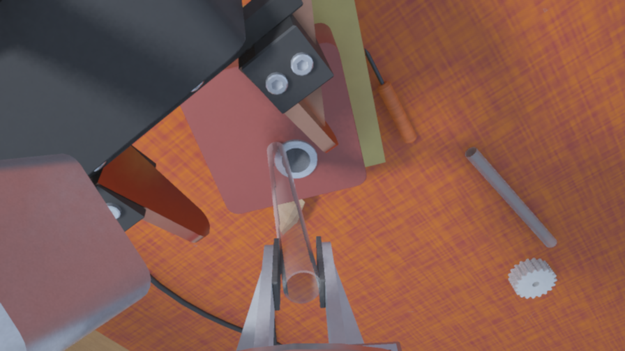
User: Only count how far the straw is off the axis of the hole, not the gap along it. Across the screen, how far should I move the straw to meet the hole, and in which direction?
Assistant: 12 mm to the right
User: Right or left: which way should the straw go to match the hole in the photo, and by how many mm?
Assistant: Right, 12 mm
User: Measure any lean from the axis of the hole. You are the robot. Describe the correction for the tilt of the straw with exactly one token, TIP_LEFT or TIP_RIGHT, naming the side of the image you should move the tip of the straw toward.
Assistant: TIP_RIGHT
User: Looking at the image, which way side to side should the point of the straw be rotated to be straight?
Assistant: Right
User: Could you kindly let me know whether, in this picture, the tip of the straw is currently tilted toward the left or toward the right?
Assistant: The tip is tilted toward the left.
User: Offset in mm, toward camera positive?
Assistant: 7 mm
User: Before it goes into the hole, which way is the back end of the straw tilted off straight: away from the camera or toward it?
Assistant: The back end is tilted 13° toward the camera.
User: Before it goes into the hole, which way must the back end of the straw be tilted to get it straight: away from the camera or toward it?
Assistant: The back end must be tilted 13° away from the camera.
